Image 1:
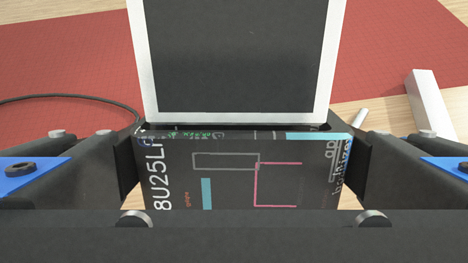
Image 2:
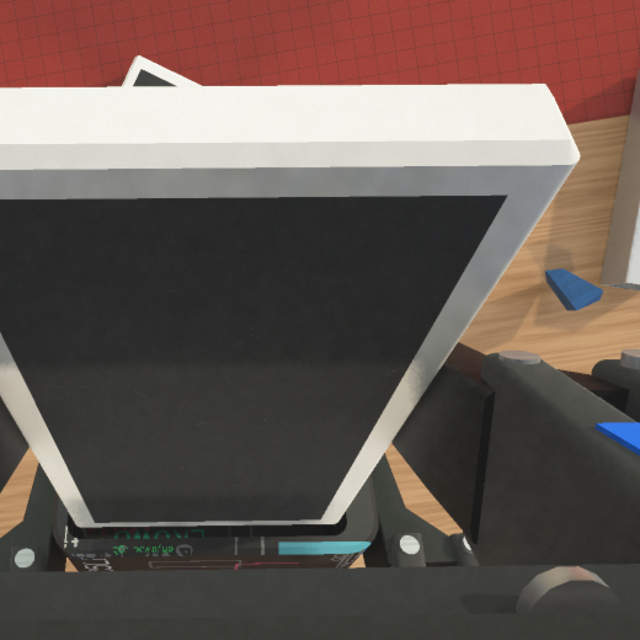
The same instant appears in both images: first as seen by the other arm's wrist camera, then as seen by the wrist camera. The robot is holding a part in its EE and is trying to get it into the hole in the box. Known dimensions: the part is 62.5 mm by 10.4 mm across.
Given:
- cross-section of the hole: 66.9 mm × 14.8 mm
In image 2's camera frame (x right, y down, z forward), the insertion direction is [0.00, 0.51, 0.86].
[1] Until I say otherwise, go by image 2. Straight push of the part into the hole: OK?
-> Yes. It's lined up and straight, so push it straight in.
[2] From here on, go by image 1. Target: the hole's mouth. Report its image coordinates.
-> [235, 122]
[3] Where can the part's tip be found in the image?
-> [235, 120]
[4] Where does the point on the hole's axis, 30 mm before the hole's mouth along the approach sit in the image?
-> [235, 33]
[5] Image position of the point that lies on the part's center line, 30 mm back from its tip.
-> [235, 31]
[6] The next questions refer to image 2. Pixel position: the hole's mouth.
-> [207, 506]
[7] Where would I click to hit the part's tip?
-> [207, 505]
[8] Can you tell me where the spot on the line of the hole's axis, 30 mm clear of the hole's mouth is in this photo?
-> [208, 461]
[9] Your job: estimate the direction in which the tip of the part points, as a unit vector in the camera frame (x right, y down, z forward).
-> [0.00, 0.51, 0.86]
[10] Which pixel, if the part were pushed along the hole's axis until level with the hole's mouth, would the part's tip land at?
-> [207, 506]
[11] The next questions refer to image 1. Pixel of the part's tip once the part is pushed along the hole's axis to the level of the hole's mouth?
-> [235, 122]
